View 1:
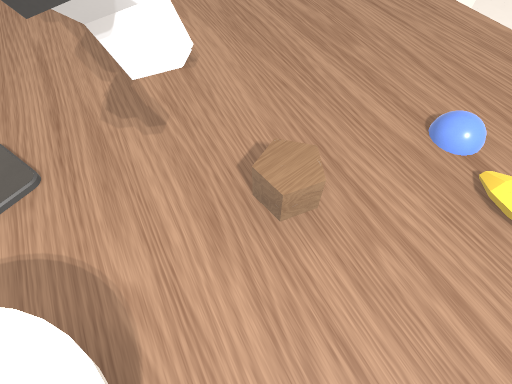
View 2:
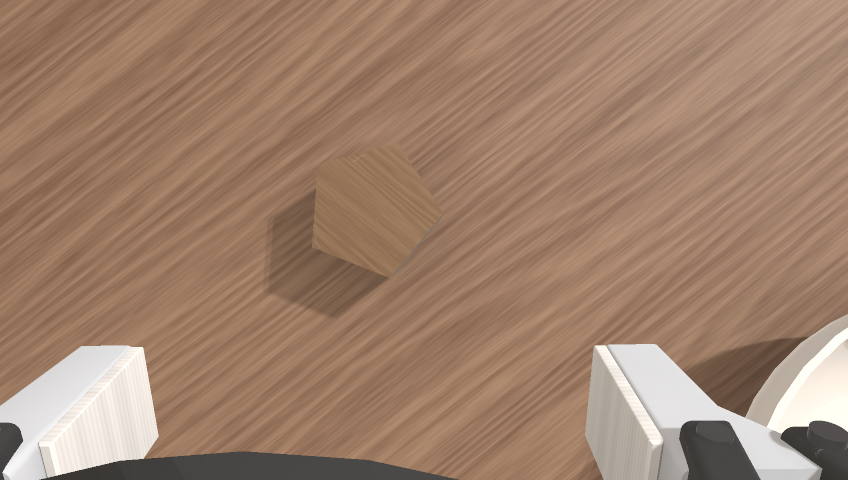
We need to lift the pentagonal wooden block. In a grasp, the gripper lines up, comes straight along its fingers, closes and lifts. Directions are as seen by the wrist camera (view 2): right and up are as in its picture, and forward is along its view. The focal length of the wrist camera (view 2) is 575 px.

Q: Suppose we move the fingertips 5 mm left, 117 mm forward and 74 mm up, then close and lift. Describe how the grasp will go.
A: It slips out as the fingers close.

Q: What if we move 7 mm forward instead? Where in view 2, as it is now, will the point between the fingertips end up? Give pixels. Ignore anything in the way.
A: (373, 382)

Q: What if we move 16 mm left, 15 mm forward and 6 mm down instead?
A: (300, 401)

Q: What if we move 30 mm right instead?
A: (531, 391)

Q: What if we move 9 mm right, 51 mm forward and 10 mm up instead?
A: (419, 305)

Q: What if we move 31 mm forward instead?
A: (382, 358)

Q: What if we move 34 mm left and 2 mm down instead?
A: (189, 400)
